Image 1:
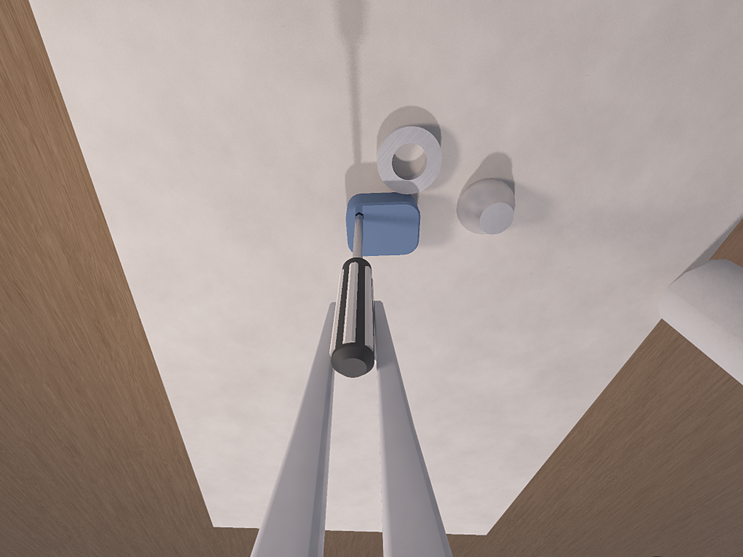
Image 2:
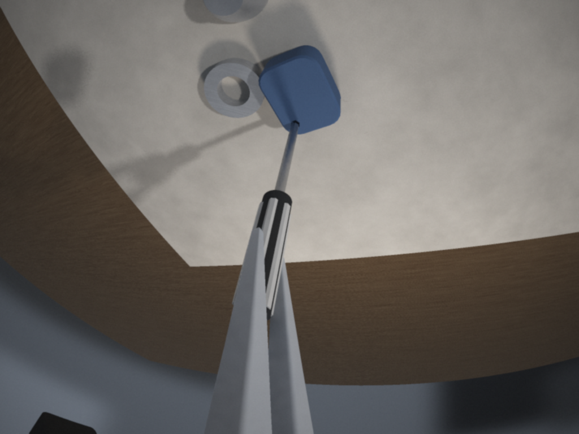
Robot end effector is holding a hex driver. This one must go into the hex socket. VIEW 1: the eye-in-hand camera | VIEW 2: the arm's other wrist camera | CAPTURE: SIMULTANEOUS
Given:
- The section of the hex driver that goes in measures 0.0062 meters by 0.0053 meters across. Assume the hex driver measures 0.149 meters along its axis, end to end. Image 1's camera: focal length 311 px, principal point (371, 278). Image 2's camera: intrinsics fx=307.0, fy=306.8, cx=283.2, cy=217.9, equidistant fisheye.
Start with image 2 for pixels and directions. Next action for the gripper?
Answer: It's lined up and straight, so push it straight in.
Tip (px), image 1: (359, 217)
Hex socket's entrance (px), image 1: (359, 216)
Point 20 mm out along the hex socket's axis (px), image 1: (359, 226)
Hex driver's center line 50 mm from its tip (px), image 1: (358, 247)
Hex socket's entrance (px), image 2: (295, 124)
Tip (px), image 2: (295, 125)
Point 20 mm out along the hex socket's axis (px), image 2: (291, 139)
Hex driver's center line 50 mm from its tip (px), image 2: (285, 167)
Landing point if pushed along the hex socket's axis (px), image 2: (295, 124)
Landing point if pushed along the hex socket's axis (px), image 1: (359, 216)
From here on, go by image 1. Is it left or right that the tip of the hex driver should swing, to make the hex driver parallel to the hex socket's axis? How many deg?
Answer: 0°
